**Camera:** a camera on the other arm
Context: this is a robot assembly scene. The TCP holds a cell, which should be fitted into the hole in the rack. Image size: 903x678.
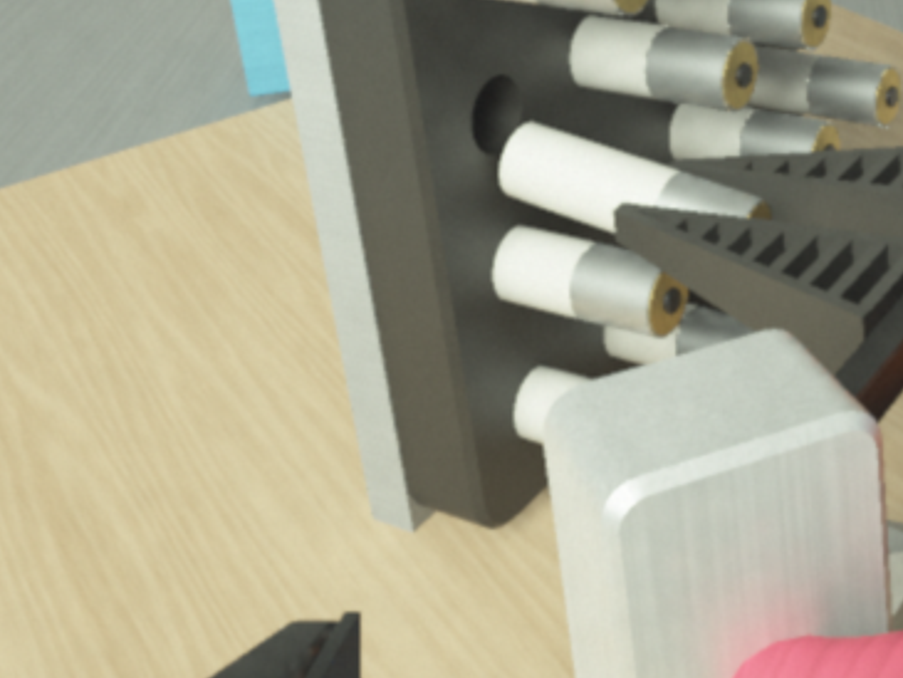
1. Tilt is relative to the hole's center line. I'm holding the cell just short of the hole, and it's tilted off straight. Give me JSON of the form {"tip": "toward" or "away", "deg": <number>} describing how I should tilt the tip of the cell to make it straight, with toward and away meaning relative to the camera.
{"tip": "away", "deg": 5}

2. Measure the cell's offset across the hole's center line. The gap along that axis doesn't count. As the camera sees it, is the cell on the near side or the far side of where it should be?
the far side

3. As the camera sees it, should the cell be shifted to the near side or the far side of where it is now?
the near side

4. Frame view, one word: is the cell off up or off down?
down

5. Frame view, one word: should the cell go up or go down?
up

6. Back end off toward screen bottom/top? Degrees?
Toward screen bottom, 7°

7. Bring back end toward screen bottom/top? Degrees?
Toward screen top, 7°

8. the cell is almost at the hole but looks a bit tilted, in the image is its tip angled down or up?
its tip is angled up.
